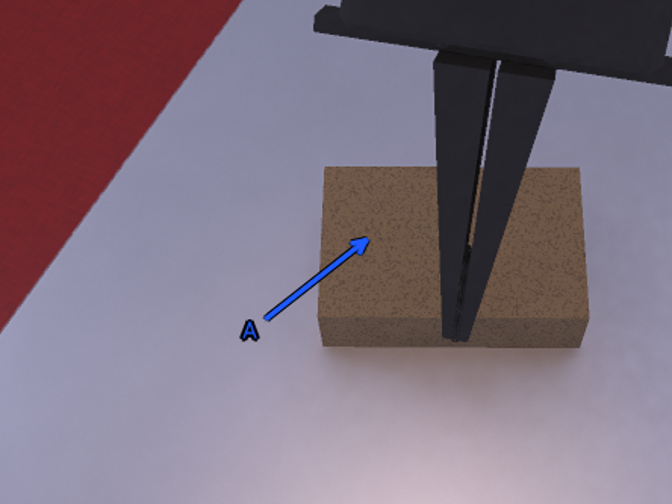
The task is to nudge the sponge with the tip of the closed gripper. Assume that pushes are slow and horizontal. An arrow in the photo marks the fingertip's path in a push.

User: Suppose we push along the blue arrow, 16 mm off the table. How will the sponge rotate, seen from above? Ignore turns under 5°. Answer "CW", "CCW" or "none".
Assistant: CW
